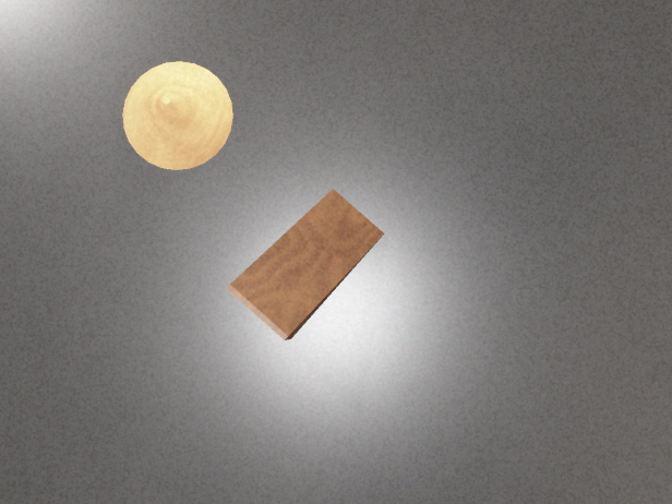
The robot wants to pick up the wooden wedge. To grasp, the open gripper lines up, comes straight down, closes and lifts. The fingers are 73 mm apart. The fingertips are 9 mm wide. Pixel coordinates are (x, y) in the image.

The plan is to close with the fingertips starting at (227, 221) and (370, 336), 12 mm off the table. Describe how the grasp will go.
It's held firmly, and lifts cleanly.
